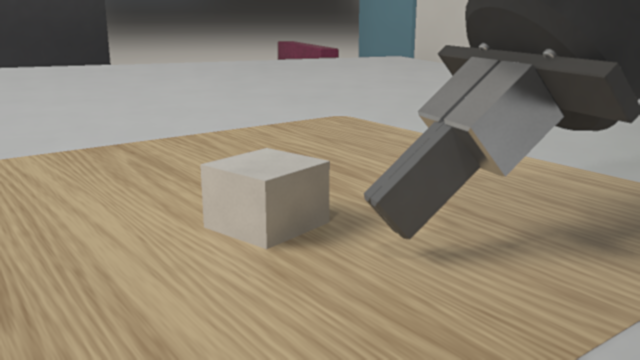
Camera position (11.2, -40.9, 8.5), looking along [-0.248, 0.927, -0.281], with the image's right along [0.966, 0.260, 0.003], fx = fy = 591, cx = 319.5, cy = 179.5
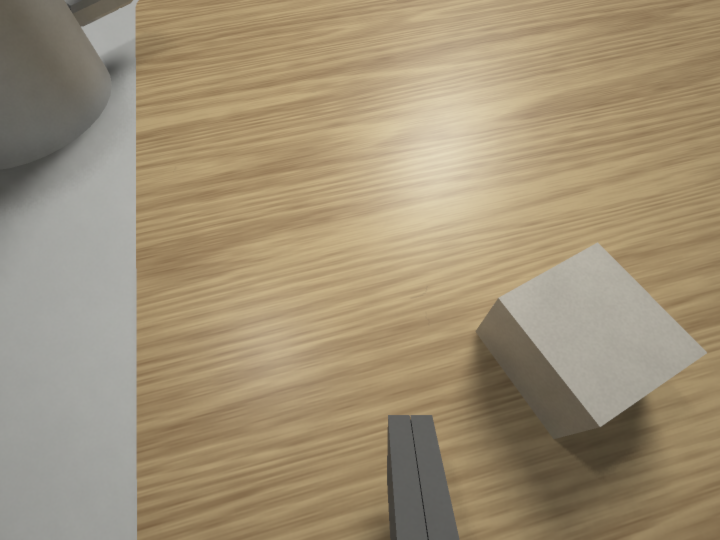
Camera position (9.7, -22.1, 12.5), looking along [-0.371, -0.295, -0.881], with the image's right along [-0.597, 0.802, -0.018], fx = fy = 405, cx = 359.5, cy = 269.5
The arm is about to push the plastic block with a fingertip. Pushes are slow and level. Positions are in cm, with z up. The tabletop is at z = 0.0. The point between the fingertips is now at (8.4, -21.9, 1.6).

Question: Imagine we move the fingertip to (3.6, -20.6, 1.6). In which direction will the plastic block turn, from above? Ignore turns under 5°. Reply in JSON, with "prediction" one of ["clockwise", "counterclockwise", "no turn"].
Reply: {"prediction": "clockwise"}

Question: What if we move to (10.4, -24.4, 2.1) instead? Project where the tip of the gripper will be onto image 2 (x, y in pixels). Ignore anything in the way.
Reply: (270, 449)

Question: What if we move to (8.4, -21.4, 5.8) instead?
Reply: (457, 436)
